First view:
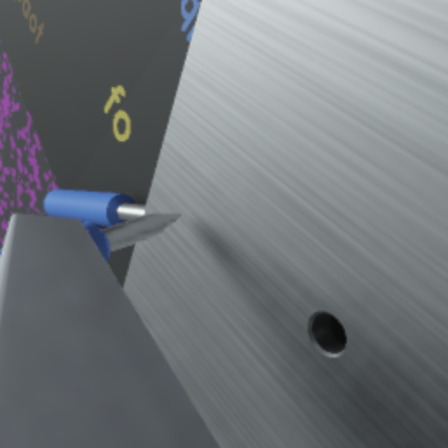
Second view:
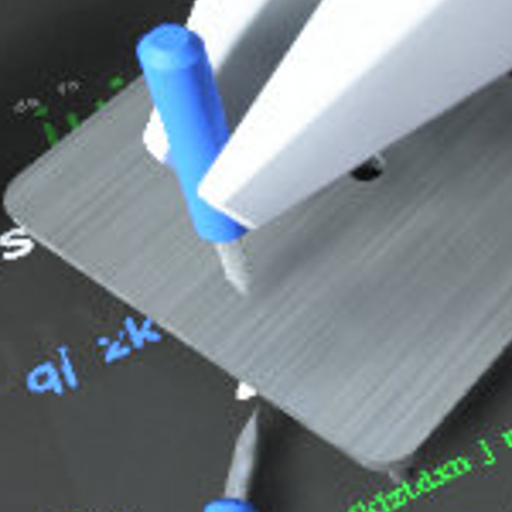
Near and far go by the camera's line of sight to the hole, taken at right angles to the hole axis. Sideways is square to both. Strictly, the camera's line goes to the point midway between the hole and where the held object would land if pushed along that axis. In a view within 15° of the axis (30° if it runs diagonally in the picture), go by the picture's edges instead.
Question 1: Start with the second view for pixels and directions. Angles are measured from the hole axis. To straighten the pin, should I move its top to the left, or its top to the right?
Top to the left
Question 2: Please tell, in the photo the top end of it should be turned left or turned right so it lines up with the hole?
left
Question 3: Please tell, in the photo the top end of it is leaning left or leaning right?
right
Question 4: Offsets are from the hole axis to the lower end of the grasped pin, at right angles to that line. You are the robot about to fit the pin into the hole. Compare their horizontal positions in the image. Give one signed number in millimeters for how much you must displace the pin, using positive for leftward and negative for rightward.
-32.6 mm
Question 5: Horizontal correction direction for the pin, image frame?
right
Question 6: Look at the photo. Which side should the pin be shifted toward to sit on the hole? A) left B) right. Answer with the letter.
B
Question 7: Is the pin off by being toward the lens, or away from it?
Toward the lens, 21.5 mm.
